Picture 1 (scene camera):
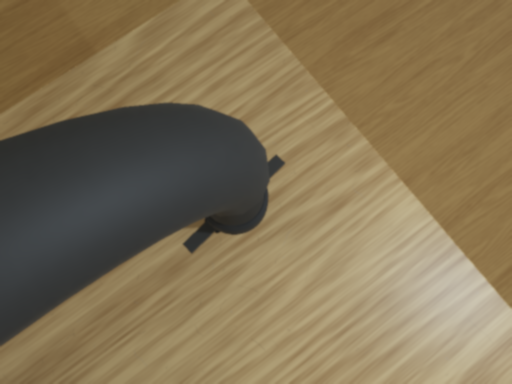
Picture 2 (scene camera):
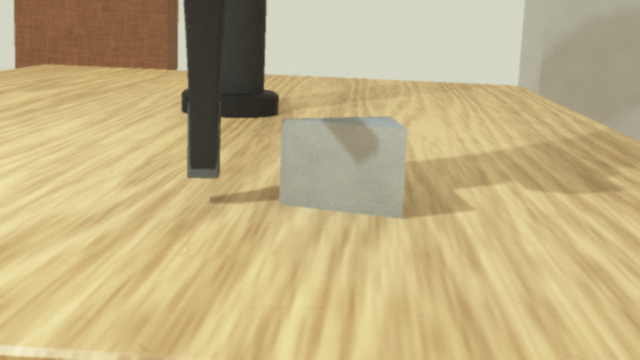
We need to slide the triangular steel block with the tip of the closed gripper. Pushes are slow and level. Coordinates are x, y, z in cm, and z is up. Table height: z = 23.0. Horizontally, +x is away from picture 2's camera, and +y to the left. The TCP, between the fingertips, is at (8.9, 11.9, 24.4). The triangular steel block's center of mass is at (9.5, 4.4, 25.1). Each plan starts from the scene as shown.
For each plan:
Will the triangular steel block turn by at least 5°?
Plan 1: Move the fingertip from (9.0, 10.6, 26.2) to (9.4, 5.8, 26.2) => No.
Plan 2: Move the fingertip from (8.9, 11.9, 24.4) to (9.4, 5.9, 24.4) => No.
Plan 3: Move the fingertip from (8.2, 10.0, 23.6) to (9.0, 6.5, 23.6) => Yes.
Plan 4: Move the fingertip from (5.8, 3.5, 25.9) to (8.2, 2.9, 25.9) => Yes.
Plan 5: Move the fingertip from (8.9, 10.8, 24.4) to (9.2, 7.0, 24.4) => No.
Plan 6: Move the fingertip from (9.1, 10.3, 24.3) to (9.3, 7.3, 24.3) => No.
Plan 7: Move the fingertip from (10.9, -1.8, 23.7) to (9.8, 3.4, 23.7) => No.
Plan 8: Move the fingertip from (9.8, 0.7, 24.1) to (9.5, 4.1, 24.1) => No.
